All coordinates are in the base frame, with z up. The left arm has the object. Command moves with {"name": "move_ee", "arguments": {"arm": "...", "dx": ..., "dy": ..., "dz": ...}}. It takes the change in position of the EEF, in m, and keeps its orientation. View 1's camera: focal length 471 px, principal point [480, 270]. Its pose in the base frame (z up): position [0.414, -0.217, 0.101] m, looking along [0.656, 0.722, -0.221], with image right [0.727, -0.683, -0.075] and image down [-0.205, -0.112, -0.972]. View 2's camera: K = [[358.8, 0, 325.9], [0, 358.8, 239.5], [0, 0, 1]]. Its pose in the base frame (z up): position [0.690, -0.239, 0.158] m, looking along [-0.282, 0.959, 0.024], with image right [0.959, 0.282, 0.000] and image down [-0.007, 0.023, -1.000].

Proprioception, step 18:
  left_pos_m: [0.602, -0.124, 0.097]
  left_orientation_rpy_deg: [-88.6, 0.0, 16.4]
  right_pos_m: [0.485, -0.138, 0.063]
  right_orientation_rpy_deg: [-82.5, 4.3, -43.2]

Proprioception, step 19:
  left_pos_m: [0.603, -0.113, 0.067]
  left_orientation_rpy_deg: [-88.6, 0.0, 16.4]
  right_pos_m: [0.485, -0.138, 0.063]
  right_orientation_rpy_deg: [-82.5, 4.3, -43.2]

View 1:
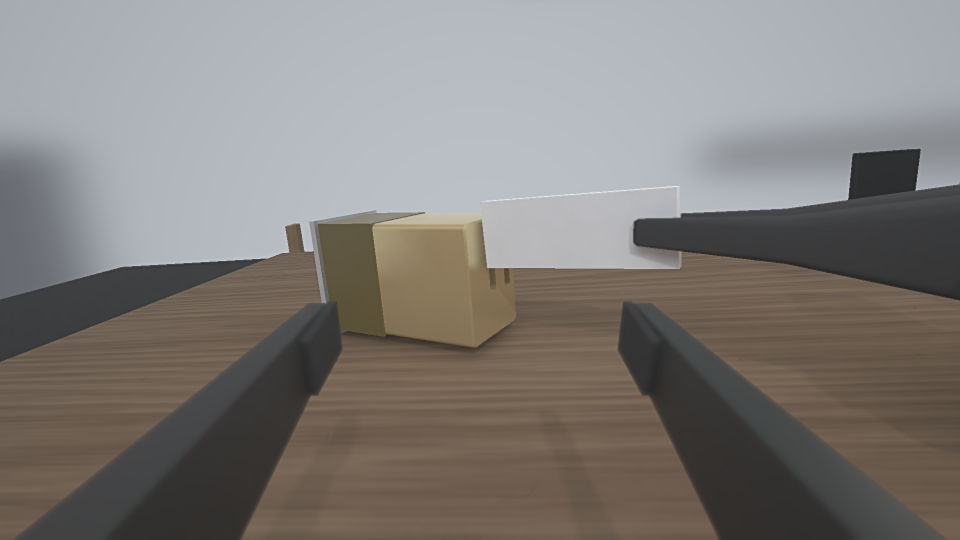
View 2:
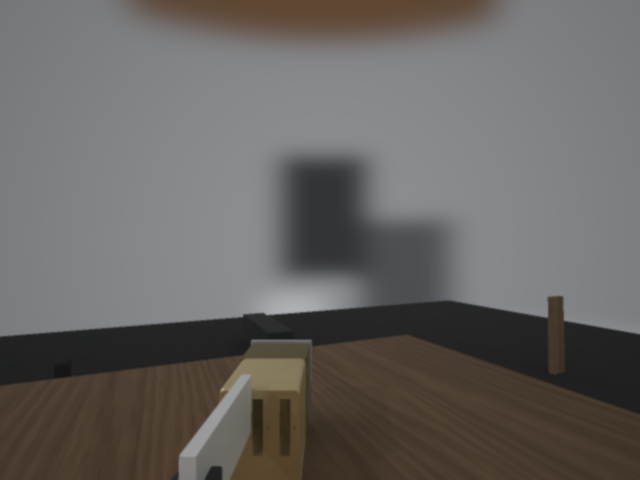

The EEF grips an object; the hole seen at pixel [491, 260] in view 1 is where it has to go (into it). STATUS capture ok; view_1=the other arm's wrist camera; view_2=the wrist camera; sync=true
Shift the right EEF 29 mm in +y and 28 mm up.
{"name": "move_ee", "arguments": {"arm": "right", "dx": 0.000, "dy": 0.029, "dz": 0.028}}
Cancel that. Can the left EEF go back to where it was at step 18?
{"name": "move_ee", "arguments": {"arm": "left", "dx": -0.001, "dy": -0.011, "dz": 0.030}}
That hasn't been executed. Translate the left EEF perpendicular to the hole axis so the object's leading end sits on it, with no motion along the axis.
{"name": "move_ee", "arguments": {"arm": "left", "dx": 0.006, "dy": 0.002, "dz": -0.016}}
